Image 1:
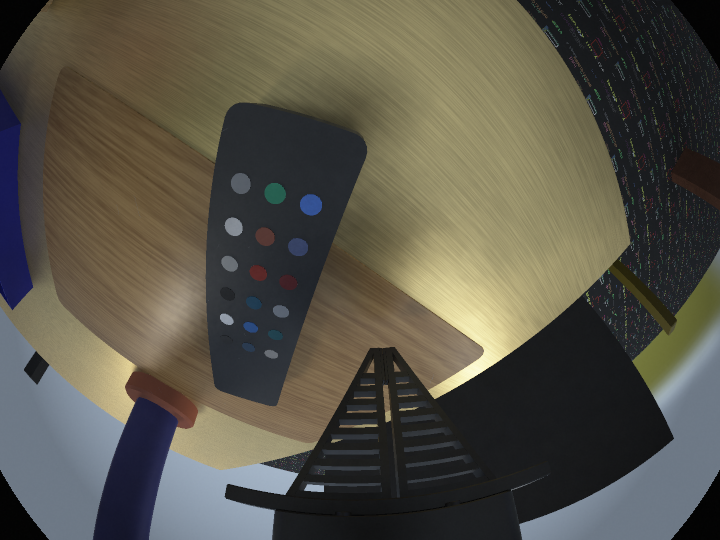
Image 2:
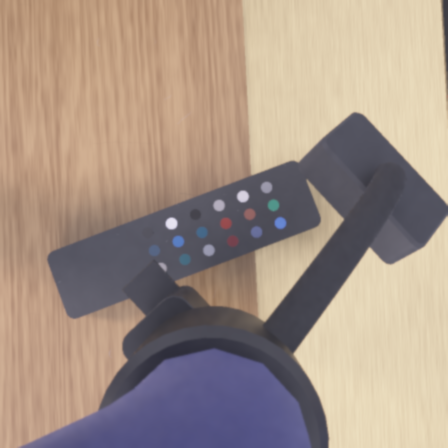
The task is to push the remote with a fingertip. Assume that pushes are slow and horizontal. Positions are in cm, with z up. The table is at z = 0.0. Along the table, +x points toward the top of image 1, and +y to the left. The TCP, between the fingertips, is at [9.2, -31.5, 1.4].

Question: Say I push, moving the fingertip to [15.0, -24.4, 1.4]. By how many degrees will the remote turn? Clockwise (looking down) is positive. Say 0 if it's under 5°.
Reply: -33

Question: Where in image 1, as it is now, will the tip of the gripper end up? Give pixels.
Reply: [208, 249]

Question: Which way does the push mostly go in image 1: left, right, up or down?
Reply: left

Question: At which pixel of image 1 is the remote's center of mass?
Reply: [257, 307]

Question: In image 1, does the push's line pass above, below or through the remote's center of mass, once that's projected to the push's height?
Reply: Above it

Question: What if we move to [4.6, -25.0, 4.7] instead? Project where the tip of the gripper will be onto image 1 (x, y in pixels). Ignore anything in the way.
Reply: [267, 436]

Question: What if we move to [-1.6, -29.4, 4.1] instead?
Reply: [347, 458]

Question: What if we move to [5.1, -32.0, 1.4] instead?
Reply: [385, 389]

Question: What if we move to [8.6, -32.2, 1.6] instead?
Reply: [393, 360]

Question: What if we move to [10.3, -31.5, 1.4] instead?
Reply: [383, 335]

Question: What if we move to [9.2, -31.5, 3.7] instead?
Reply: [385, 390]
